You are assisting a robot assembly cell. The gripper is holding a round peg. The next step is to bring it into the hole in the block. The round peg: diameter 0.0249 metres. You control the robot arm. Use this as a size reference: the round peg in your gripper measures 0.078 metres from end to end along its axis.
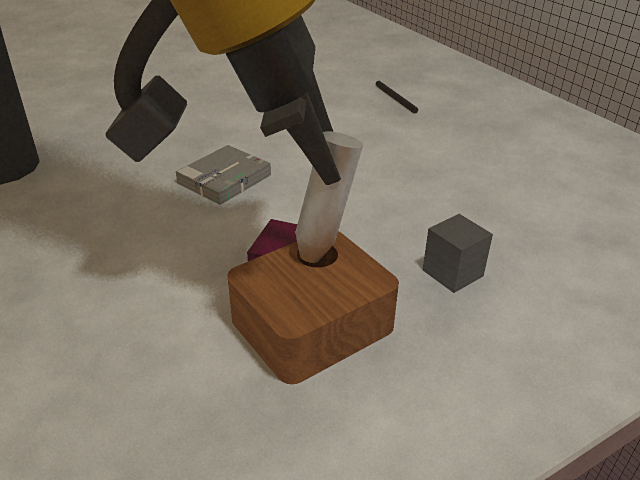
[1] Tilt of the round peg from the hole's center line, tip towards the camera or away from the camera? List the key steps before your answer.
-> If it were straight, the round peg would be seen about 52° from end-on
It's seen about 63° from end-on
Its rear end leans 63 - 52 = 11° away from the camera, so its tip points towards the camera
=> towards

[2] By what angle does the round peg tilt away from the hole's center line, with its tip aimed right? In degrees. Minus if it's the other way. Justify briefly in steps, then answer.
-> Tip at (309, 257)
50 mm back along its center line: (329, 184)
If it were straight, that would be at (309, 189)
The difference has a component of 20.4 px right
At about 1.73 px/mm, that's 20.4 / 1.73 = 11.8 mm
Its rear end leans asin(11.8 / 50) = 14° that way, so its tip points left
=> -14

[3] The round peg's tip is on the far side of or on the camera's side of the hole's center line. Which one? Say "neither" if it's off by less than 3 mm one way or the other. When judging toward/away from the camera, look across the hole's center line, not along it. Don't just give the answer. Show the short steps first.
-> Tip at (309, 257), hole at (317, 254)
Gap along the axis ≈ 2.0 mm
Pushed straight in, it lands at (309, 260)
Its miss has a component of 5.7 px towards the camera
Scale that way ≈ 0.99 px/mm
Offset = 5.7 / 0.99 = 5.8 mm
=> camera's side
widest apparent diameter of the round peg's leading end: 20 px
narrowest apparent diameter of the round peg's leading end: 9 px
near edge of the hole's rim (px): (317, 267)
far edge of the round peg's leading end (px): (309, 252)
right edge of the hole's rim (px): (338, 254)
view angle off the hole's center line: 52°
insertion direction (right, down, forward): [-0.01, 0.80, 0.60]
